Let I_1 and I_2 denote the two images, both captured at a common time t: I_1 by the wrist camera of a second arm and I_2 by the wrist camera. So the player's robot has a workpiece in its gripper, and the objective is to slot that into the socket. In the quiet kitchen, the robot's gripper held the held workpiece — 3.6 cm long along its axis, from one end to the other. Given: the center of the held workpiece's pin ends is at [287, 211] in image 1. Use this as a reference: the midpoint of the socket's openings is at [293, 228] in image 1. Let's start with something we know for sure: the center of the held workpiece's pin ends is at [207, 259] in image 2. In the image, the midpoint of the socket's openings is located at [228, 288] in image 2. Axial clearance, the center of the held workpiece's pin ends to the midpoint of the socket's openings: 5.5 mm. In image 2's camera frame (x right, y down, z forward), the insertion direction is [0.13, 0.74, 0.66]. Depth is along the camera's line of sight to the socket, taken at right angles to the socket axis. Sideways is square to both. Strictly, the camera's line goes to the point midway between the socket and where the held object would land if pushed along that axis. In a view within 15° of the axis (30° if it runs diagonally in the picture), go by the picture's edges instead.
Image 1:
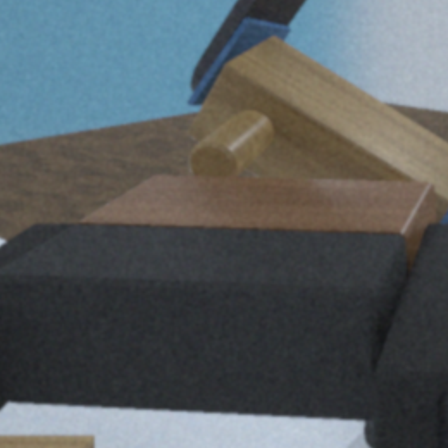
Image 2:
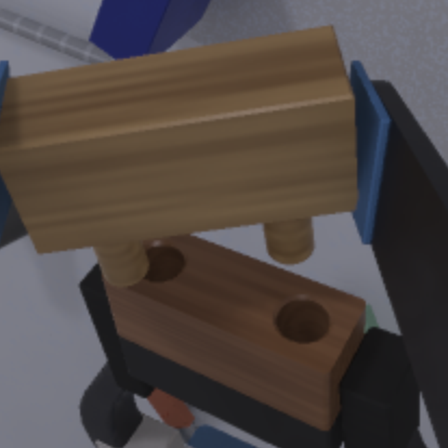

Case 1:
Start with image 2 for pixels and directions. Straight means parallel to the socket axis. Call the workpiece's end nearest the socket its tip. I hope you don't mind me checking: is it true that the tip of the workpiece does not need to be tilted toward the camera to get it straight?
No
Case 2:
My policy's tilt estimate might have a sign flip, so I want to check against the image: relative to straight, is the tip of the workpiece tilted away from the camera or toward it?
The tip is tilted away from the camera.
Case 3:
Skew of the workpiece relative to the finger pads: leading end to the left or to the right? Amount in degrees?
11° right
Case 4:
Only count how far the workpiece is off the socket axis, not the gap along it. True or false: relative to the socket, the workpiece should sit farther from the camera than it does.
False
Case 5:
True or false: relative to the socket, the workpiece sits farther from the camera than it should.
True
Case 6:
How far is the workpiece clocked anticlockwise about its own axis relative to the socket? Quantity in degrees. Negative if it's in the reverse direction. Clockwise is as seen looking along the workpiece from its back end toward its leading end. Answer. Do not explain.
33
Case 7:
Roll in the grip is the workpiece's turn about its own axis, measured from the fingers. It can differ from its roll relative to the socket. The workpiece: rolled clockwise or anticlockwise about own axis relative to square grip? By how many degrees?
1° anticlockwise
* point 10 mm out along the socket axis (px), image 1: [319, 200]
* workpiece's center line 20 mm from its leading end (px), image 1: [330, 158]
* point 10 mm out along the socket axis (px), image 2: [223, 246]
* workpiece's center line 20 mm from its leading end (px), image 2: [186, 170]
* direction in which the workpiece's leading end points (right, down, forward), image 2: [0.19, 0.71, 0.68]
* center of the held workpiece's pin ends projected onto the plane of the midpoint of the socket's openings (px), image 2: [210, 281]
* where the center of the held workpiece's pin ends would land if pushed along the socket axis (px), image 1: [271, 227]
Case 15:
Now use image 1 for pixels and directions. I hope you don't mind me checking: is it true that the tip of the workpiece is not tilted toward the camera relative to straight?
Yes
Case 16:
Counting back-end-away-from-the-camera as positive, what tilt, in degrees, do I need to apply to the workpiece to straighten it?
2 degrees
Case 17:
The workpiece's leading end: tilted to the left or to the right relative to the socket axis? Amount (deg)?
4° right
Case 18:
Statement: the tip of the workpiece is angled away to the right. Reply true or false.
true
